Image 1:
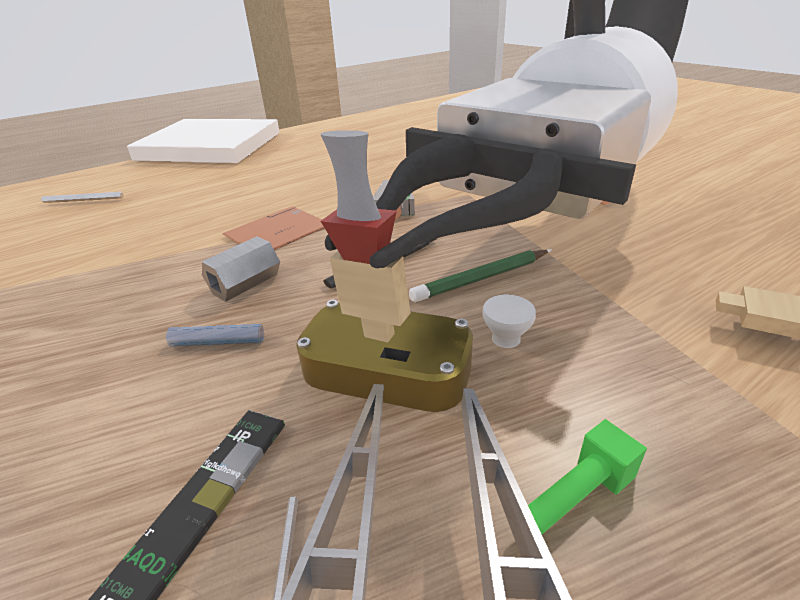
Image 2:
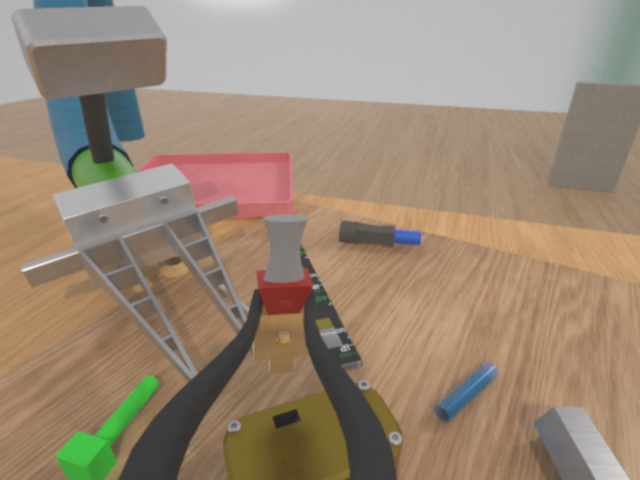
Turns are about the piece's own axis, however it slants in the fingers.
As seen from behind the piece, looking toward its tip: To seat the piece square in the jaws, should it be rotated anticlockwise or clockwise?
clockwise
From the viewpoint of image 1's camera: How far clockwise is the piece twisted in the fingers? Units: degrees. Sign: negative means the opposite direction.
-11
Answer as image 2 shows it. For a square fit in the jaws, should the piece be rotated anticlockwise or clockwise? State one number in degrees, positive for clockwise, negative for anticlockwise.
11
